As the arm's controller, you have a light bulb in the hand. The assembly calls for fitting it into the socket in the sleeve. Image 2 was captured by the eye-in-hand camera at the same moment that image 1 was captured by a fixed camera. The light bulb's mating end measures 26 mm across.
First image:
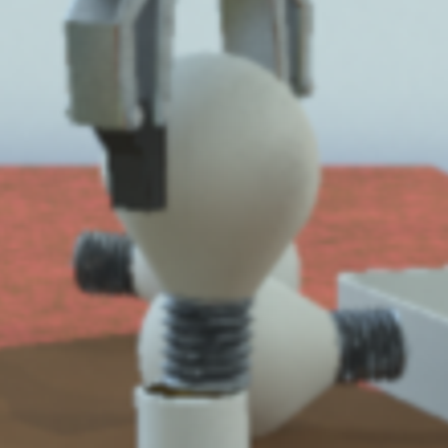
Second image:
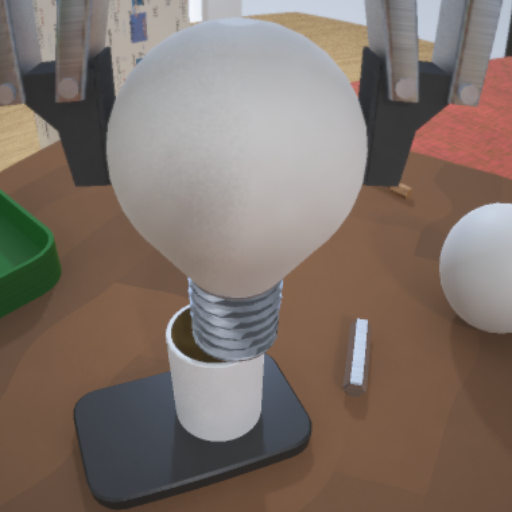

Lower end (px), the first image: (206, 383)
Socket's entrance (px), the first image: (192, 389)
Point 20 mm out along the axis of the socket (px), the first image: (190, 317)
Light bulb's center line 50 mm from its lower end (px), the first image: (210, 201)
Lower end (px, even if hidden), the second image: (235, 331)
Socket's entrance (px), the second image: (215, 330)
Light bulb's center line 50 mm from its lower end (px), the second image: (236, 184)
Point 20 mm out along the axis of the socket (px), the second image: (213, 277)
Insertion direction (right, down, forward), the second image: [0.00, 0.80, 0.60]
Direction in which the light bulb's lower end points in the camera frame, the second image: [-0.01, 0.77, 0.64]
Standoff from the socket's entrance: 0.8 mm
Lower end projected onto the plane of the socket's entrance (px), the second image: (235, 333)
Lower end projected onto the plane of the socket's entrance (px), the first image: (206, 386)
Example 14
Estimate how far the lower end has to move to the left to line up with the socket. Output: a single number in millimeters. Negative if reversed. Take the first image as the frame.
3.9
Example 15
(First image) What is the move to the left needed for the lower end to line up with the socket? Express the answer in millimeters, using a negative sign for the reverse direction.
3.9
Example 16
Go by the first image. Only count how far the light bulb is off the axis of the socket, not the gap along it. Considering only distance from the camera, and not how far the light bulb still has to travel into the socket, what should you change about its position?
Move it closer to the camera
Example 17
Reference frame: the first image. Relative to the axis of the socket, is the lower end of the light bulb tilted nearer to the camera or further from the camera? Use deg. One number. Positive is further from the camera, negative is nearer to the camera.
1
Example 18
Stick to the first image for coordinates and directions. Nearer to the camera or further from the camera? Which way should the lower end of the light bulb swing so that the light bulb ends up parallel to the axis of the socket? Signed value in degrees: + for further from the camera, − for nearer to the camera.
-1
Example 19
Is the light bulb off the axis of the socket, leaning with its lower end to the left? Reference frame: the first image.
Yes
